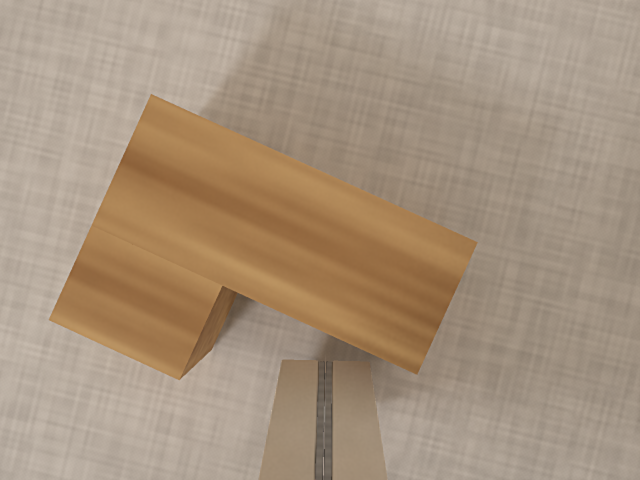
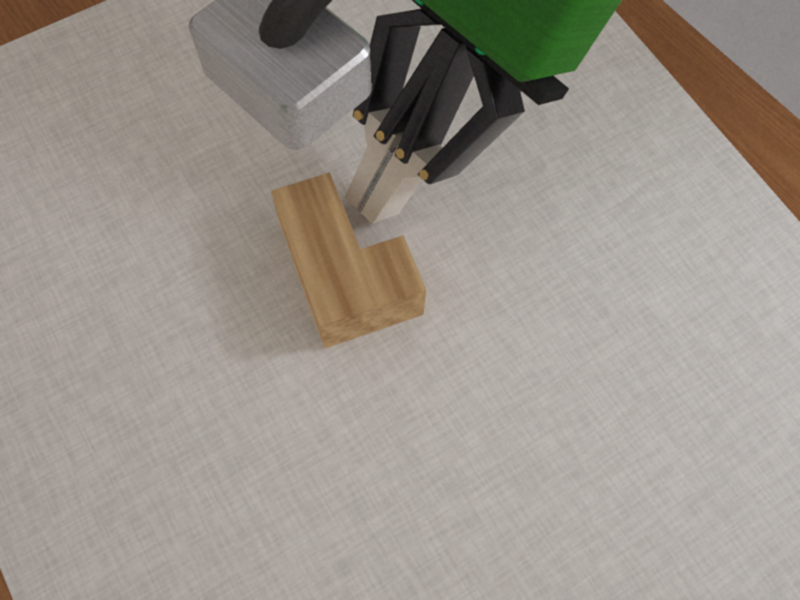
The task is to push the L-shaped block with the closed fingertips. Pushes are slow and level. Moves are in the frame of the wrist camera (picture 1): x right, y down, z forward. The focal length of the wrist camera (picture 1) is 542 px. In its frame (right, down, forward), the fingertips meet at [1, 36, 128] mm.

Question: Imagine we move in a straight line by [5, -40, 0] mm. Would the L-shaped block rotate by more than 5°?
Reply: Yes.

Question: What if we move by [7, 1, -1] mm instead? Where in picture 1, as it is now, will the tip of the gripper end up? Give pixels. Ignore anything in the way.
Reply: [353, 398]

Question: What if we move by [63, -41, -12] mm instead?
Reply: [617, 215]
